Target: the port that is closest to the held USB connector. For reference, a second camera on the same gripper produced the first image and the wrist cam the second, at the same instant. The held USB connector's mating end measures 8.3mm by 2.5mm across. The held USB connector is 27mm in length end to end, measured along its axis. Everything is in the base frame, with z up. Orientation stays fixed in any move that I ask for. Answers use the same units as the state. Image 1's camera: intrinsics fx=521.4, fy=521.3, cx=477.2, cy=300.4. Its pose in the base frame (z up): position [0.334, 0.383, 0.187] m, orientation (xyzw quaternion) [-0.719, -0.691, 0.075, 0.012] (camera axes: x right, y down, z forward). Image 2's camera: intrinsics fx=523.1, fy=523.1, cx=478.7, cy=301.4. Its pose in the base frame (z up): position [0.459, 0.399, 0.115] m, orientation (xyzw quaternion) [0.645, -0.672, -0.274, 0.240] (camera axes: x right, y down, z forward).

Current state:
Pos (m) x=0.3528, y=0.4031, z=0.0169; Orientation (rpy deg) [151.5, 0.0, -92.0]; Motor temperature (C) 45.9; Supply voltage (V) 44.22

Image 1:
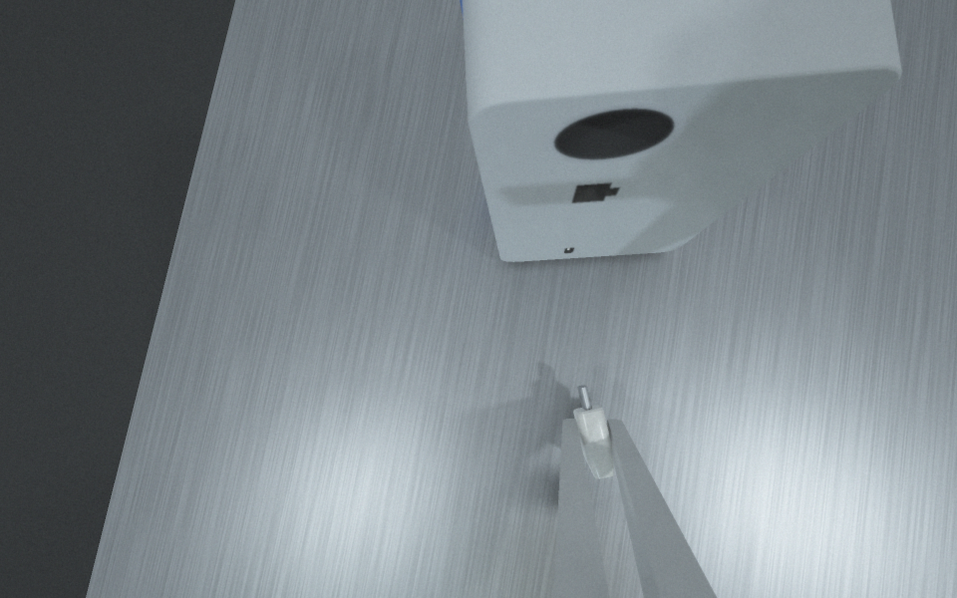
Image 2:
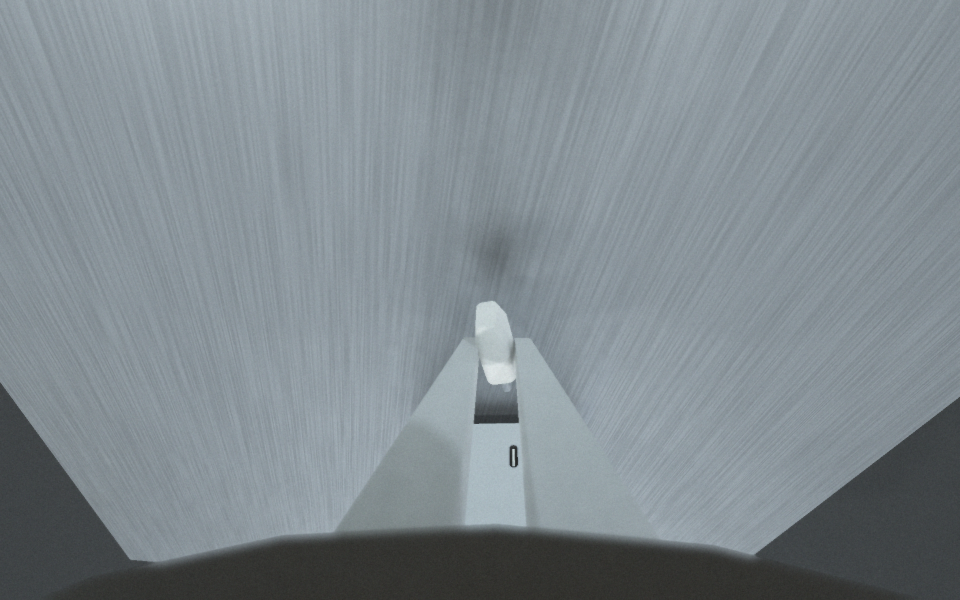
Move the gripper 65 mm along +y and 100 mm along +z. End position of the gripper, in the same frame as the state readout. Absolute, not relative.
x=0.3528, y=0.4681, z=0.1169
